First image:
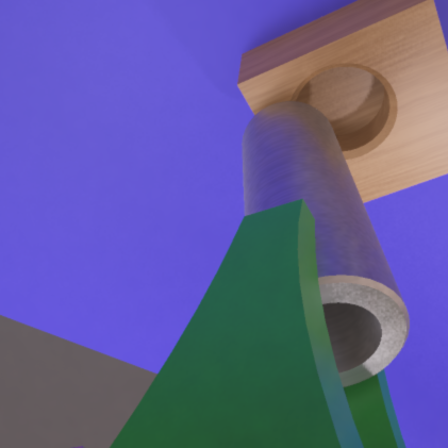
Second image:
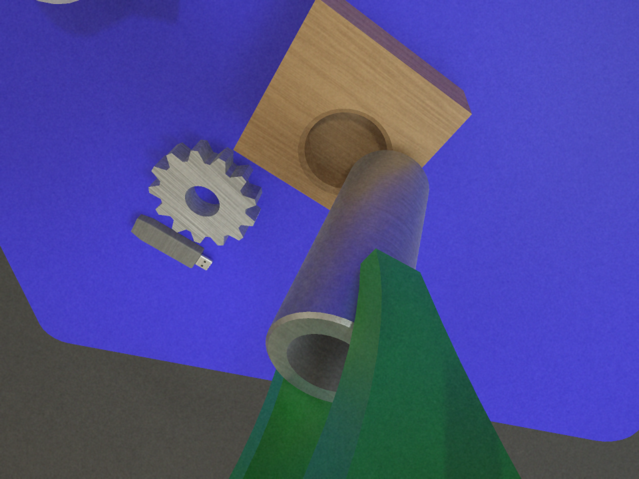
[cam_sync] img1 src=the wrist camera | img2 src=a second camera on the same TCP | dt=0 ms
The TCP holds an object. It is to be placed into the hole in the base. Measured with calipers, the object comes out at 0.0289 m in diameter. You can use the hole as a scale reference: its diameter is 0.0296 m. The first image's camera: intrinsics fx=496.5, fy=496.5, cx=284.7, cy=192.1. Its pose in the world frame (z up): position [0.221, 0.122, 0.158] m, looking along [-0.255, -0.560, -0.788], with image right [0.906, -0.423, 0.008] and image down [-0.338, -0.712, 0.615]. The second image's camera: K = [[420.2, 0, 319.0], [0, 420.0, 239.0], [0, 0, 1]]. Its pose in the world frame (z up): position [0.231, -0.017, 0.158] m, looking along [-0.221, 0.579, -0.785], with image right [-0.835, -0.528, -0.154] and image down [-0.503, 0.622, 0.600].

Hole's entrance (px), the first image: (342, 114)
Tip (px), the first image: (288, 145)
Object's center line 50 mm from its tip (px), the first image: (310, 244)
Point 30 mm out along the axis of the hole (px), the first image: (353, 171)
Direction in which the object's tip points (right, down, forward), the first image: [-0.09, -0.53, 0.85]
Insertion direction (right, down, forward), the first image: [-0.01, -0.62, 0.79]
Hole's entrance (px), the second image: (344, 155)
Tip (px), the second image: (387, 188)
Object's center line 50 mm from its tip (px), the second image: (356, 279)
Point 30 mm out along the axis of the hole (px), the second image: (333, 200)
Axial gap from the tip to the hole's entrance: 4.2 mm
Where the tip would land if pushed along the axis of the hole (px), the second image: (387, 182)
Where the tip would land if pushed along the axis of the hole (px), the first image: (288, 138)

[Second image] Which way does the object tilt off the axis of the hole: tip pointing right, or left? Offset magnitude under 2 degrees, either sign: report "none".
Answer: Right

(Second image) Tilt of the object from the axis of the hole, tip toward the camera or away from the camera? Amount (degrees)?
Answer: Away, 0.3 degrees

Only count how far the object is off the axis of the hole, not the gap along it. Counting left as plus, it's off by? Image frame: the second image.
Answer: -16.4 mm

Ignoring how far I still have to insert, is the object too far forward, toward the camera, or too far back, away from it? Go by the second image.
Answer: It's too far back.

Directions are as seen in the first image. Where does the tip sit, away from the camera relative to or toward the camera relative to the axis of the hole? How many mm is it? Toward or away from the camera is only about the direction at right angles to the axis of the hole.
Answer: Away, 6.0 mm

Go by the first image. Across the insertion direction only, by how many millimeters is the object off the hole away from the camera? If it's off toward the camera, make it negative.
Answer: +6.0 mm
